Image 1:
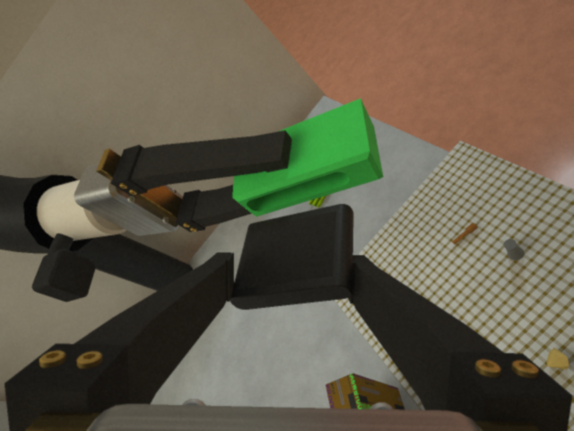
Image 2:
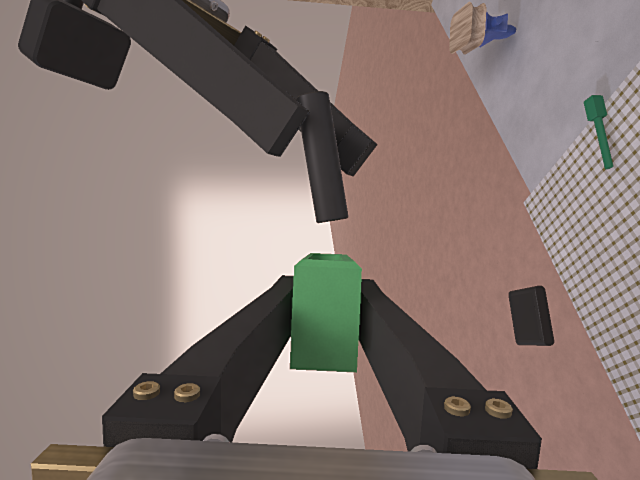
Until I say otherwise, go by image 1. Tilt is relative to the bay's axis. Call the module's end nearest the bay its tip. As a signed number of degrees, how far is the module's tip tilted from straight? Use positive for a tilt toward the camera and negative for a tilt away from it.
-9.5°
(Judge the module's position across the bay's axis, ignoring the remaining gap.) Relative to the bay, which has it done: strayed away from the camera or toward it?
away
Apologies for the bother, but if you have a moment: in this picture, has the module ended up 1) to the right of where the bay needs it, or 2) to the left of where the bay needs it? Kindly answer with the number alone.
1
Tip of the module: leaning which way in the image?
Right
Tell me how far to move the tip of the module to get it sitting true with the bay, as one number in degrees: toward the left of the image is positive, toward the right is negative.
8.0°
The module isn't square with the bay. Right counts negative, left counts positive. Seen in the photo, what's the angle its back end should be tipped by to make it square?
-8.0°
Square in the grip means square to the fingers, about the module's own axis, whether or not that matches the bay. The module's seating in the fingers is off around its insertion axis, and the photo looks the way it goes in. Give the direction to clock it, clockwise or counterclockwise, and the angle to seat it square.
clockwise, 26.2°
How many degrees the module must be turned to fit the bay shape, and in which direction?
2.0° counterclockwise
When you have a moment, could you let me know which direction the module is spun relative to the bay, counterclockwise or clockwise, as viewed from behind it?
Clockwise
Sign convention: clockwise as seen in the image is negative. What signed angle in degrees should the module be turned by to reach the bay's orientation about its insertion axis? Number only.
2.0
